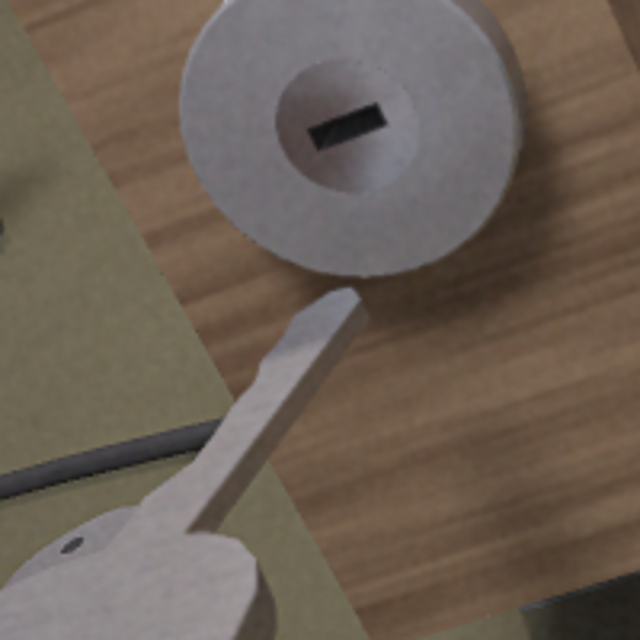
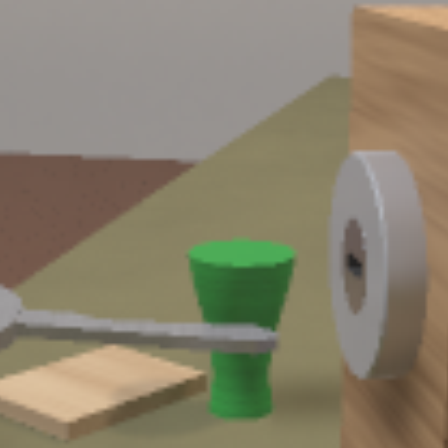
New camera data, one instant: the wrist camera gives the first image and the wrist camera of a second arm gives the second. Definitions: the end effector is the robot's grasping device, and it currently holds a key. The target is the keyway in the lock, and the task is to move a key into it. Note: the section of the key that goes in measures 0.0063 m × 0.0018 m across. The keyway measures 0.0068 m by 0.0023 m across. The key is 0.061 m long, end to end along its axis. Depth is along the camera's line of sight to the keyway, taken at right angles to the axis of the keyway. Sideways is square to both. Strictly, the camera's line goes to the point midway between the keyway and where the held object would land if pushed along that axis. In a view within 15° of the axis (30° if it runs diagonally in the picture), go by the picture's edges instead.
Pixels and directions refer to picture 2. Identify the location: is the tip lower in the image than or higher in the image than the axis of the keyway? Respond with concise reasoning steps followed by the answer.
Tip at [277, 341], keyway at [354, 265]
Gap along the axis ≈ 9.2 mm
Pushed straight in, it lands at [346, 338]
Its miss has a component of 71.7 px toward the bottom of the picture
Scale that way ≈ 7.72 px/mm
Offset = 71.7 / 7.72 = 9.3 mm
=> lower
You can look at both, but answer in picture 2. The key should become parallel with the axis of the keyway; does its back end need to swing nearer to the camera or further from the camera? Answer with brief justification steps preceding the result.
If it were straight, the key would be seen about 79° from end-on
It's seen about 85° from end-on
Its back end leans 85 - 79 = 6° further from the camera, so its tip points nearer to the camera
=> nearer
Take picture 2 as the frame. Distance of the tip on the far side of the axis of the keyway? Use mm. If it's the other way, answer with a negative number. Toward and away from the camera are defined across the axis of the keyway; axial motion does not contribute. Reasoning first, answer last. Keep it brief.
Picture 2: tip at [277, 341], keyway at [354, 265]
Picture 1: tip at [344, 299], keyway at [347, 127]
Let g be the gap along the axis, d the offset away from picture 2's camera, and s the offset downward in picture 2
s ≈ 9.3 mm
In picture 2 it looks 10.4 mm out along the axis: 0.97 g + 0.25 d - 0.01 s = 10.4
In picture 1 it looks 12.3 mm out along the axis: 0.46 g + 0.83 d + 0.32 s = 12.3
Solving: g = 9.2 mm, d = 6.1 mm
=> 6.1
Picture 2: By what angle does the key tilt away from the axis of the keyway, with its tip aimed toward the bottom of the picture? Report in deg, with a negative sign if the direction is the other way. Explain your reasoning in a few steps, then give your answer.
Tip at [277, 341]
30 mm back along its center line: [47, 324]
If it were straight, that would be at [46, 351]
The difference has a component of 26.2 px toward the top of the picture
At about 7.77 px/mm, that's 26.2 / 7.77 = 3.4 mm
Its back end leans asin(3.4 / 30) = 7° that way, so its tip points toward the bottom of the picture
=> 7
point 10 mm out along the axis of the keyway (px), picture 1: [319, 179]
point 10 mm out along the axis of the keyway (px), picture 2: [277, 268]
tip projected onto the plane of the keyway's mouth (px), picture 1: [368, 245]
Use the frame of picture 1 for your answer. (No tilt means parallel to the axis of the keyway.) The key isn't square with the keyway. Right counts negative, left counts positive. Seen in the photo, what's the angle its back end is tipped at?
8°
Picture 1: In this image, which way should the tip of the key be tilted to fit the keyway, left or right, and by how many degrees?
Left, 8 degrees
